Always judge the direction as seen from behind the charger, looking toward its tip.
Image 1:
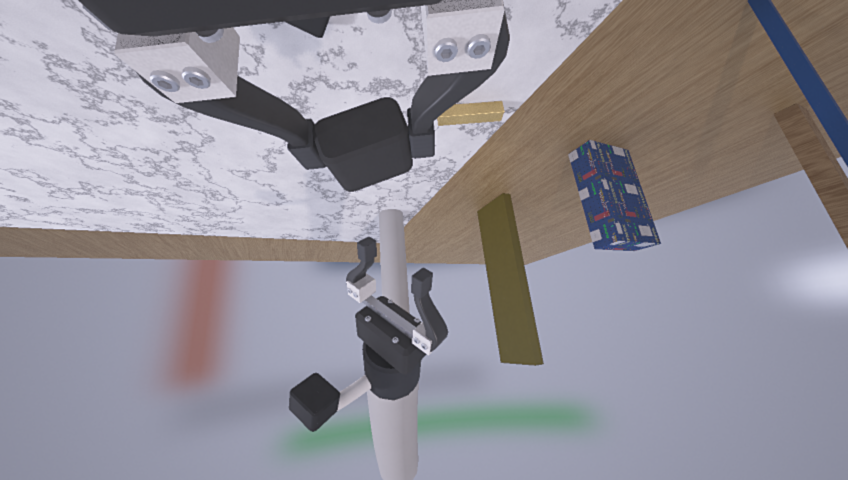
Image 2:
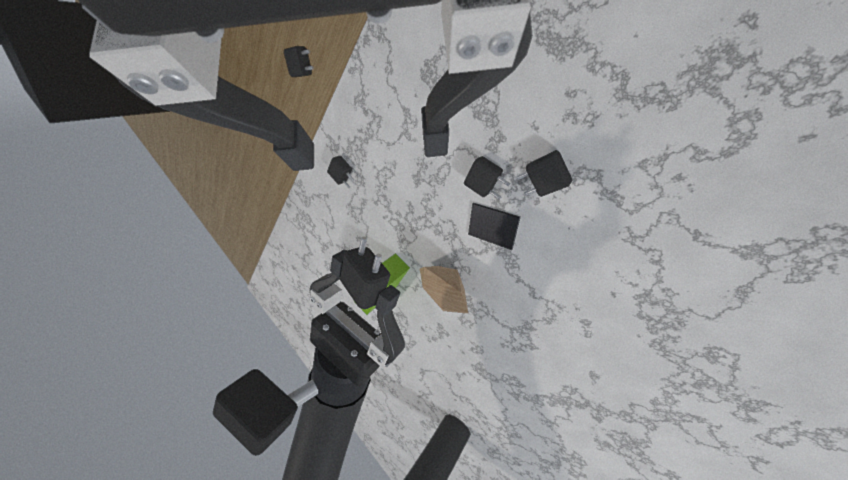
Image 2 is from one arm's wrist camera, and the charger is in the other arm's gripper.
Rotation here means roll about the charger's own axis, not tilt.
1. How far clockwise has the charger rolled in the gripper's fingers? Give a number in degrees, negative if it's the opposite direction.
-15
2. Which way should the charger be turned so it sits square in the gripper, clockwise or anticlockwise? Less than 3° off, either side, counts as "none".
Clockwise
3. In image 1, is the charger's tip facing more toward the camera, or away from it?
Away
